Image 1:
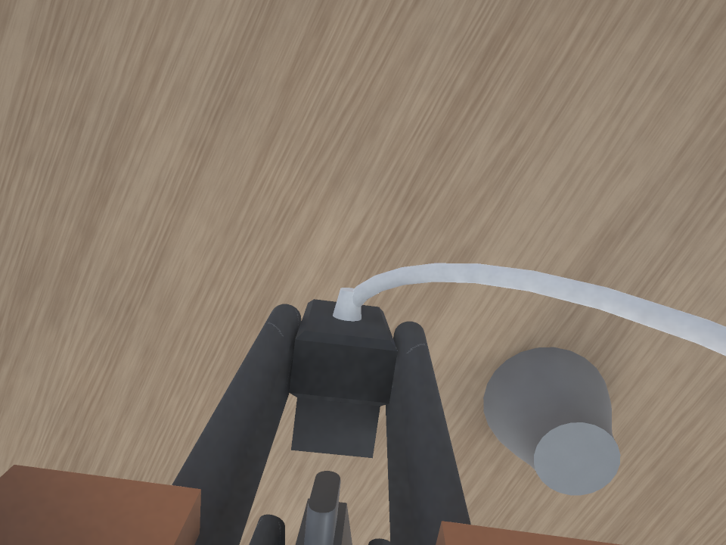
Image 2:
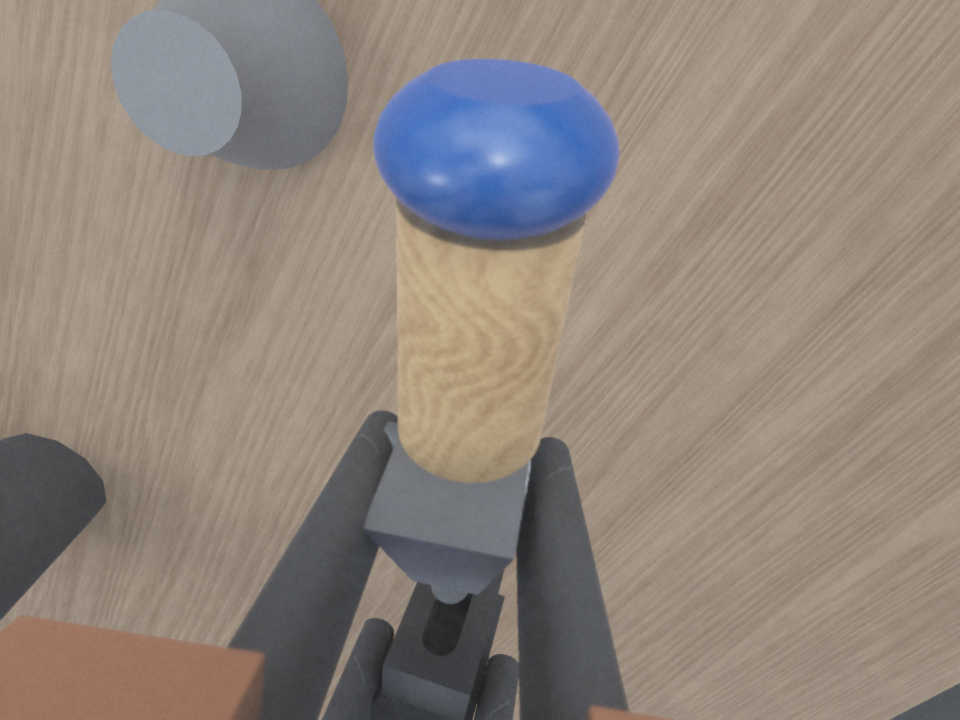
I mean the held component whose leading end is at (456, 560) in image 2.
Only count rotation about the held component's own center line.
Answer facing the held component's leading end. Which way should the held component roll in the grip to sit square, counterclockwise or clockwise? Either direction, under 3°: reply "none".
clockwise
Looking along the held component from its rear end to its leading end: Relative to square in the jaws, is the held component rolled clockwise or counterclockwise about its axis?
clockwise
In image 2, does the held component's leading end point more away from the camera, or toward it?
away
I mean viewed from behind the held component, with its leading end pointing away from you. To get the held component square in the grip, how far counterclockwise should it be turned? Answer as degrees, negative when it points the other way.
5
